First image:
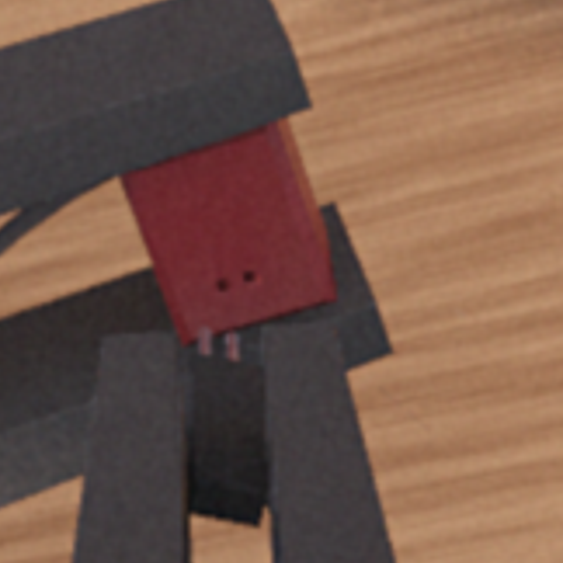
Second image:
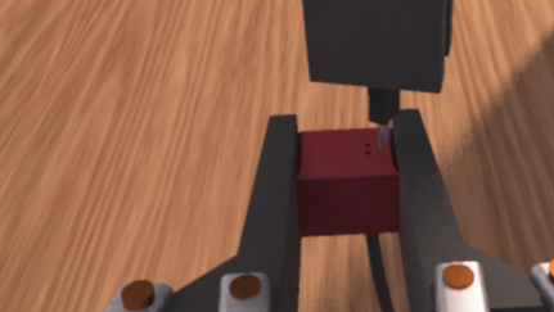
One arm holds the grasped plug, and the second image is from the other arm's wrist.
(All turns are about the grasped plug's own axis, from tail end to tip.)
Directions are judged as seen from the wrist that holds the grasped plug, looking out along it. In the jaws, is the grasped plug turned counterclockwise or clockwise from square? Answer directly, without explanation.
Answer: Clockwise
